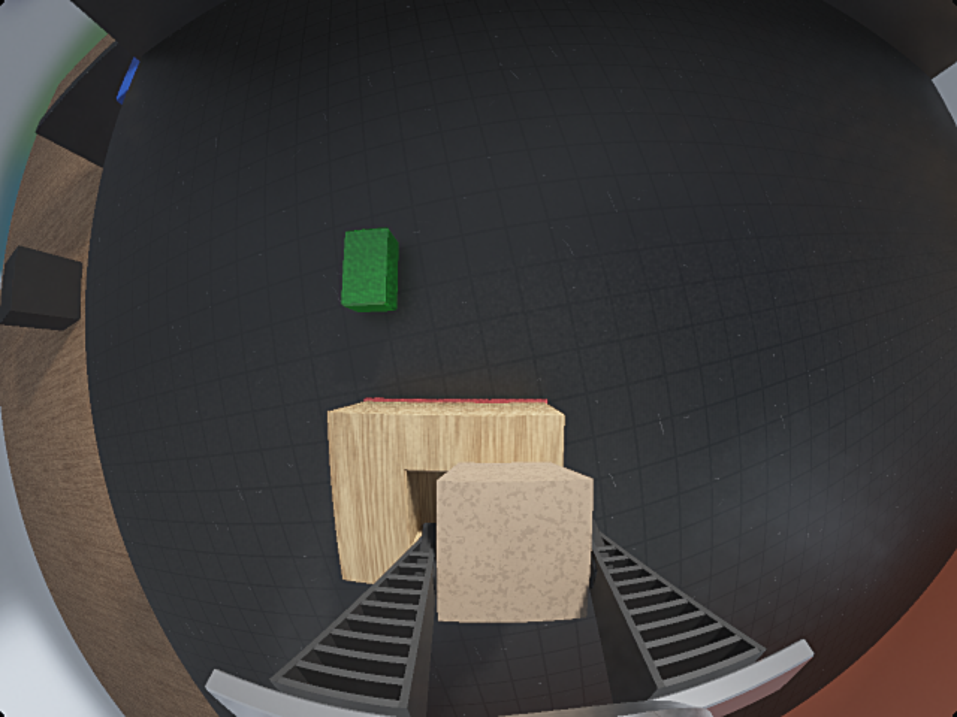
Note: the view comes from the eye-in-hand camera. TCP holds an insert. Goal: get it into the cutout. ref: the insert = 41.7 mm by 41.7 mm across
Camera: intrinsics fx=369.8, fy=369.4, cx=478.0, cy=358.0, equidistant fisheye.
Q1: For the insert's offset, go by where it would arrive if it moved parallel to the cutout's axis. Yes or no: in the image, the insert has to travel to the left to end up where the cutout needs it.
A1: Yes
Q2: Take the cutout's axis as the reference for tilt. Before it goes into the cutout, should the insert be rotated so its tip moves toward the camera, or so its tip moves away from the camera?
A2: It should be rotated so its tip moves toward the camera.
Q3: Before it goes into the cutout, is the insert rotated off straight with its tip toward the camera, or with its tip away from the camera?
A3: It's rotated with its tip away from the camera.
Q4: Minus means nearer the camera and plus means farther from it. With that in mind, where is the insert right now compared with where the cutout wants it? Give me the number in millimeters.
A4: -8 mm
